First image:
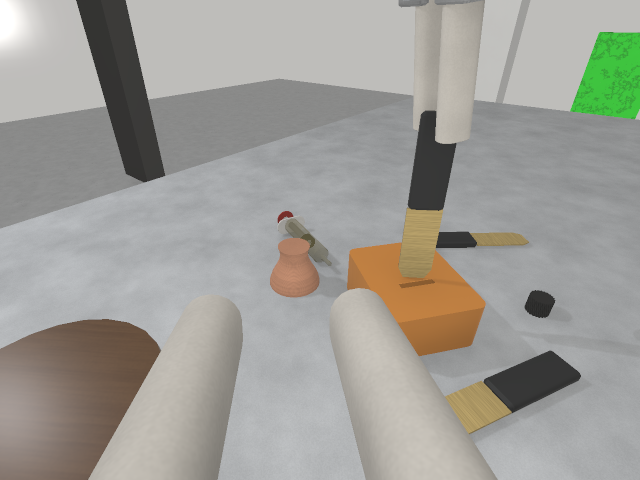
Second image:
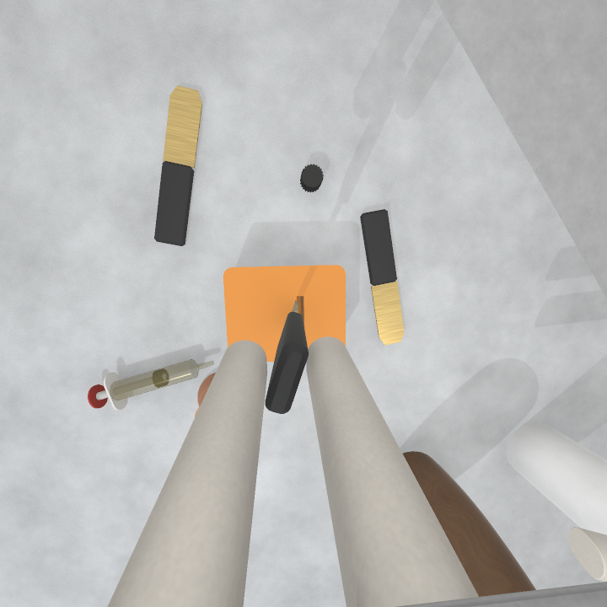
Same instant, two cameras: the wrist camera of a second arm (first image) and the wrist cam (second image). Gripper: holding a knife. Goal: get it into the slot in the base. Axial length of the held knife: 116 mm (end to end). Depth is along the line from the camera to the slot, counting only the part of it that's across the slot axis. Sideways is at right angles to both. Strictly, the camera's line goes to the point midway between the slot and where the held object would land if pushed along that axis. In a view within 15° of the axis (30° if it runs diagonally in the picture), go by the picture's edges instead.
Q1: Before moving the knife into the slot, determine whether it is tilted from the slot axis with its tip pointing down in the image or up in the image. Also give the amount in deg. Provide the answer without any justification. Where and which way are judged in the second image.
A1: Down, 1°

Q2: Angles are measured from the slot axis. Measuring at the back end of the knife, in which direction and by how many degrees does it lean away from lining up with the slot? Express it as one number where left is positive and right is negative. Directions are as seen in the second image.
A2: +2°

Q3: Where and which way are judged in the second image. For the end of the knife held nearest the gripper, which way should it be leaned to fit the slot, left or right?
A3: right

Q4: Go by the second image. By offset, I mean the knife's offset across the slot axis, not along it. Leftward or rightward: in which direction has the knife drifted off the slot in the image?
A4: Leftward

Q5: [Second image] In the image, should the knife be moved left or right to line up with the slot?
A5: Right

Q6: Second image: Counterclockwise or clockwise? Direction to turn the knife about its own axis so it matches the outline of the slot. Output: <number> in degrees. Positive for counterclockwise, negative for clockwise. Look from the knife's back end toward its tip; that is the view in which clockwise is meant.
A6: 19

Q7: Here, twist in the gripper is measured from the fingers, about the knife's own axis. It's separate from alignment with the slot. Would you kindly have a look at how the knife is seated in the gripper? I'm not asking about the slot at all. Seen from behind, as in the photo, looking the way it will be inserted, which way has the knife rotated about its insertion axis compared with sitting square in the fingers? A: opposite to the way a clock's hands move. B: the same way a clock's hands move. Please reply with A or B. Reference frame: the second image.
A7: B

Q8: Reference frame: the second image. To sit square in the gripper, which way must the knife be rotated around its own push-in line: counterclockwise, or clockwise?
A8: It must be rotated counterclockwise, by 19 degrees.
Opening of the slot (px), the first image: (417, 283)
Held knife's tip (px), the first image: (413, 277)
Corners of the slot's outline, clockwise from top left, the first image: (398, 283), (432, 278), (435, 282), (401, 287)
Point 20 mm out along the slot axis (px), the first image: (421, 260)
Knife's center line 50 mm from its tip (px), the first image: (423, 215)
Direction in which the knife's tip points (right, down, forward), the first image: [0.00, 0.87, 0.49]
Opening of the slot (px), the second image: (300, 314)
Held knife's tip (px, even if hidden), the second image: (291, 314)
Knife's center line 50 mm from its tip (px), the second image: (290, 330)
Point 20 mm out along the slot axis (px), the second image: (302, 319)
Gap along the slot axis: 0 mm
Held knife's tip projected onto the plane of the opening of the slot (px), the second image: (291, 314)
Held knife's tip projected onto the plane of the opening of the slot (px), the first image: (412, 277)
